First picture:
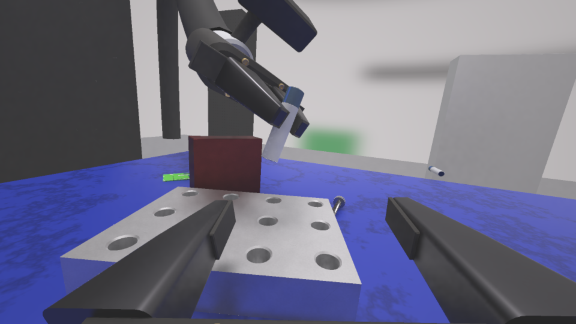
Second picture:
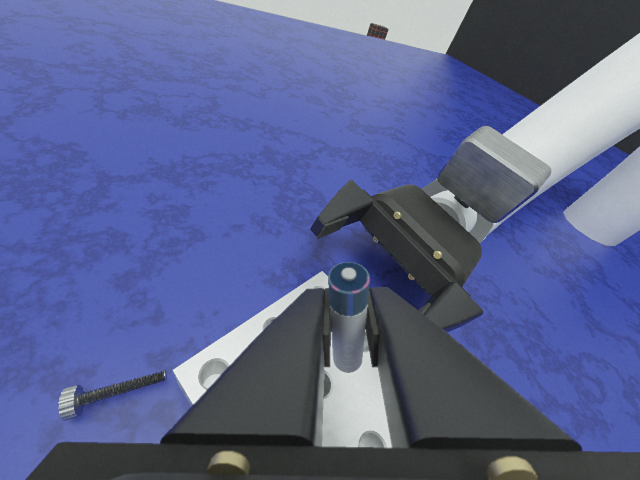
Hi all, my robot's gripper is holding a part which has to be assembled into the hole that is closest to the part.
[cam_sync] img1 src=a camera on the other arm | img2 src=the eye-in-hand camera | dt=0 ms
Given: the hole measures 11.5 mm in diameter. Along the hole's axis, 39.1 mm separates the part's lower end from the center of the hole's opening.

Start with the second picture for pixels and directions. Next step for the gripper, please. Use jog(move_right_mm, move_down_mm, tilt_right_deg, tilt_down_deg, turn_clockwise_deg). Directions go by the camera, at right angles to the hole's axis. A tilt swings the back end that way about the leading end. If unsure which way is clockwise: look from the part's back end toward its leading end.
jog(0.2, -2.1, 18, 6, 0)
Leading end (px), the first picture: (269, 159)
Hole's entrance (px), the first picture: (267, 220)
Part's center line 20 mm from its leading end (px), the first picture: (281, 128)
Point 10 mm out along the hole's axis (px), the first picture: (268, 205)
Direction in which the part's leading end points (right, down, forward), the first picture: [-0.37, 0.93, 0.06]
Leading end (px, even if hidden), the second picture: (347, 358)
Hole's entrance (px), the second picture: (319, 383)
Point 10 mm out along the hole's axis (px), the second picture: (325, 376)
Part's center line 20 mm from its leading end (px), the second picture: (348, 327)
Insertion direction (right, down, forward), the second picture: [-0.26, 0.66, 0.71]
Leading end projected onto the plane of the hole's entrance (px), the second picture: (319, 388)
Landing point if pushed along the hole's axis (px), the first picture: (266, 219)
